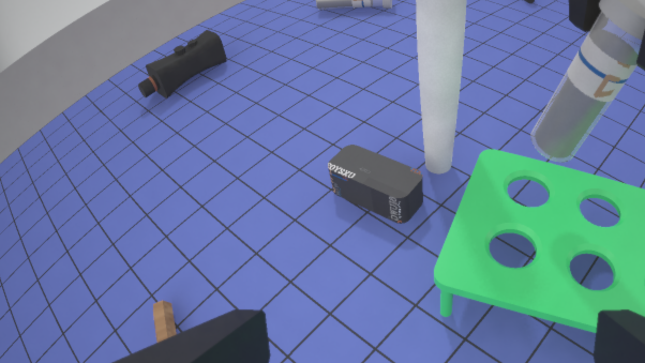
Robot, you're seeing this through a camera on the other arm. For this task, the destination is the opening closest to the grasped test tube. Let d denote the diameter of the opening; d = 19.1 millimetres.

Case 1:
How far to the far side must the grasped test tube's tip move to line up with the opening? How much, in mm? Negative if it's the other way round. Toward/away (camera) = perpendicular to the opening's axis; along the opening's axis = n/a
4.6
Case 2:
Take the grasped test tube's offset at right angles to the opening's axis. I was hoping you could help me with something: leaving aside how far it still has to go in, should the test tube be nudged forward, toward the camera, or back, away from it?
back
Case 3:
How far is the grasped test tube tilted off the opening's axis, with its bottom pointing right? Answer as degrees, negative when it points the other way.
-15
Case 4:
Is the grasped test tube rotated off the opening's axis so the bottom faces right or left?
Left
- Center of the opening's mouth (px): (529, 188)
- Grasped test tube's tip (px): (551, 145)
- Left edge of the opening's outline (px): (508, 182)
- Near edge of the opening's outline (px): (525, 203)
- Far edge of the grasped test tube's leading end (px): (554, 132)
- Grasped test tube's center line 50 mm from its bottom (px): (616, 43)
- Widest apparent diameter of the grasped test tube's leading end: 43 px
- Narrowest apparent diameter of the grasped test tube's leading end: 26 px
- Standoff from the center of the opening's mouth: 29.8 mm
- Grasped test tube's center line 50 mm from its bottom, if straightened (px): (577, 28)
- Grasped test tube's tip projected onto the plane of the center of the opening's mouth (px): (538, 198)
